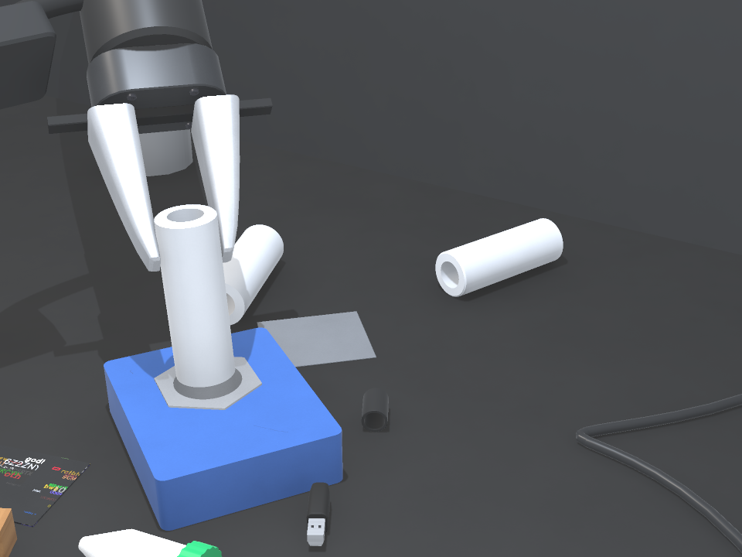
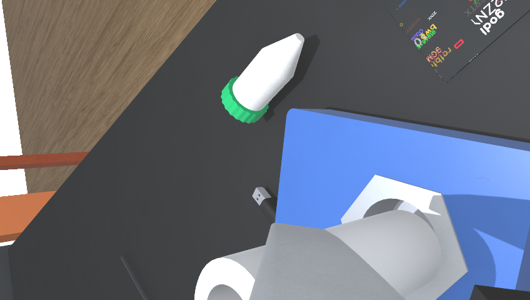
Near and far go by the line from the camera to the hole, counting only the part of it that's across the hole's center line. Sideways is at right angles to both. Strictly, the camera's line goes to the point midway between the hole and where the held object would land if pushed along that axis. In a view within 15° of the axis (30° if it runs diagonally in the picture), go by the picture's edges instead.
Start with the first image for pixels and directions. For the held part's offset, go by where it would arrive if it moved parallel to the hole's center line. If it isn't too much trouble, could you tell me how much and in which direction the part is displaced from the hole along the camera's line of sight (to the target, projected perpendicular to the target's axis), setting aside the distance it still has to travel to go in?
4.7 mm away from the camera

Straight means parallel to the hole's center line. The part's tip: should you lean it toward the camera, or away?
away

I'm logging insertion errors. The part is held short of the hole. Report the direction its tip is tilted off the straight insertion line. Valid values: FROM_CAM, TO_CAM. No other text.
TO_CAM

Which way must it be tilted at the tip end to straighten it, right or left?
left
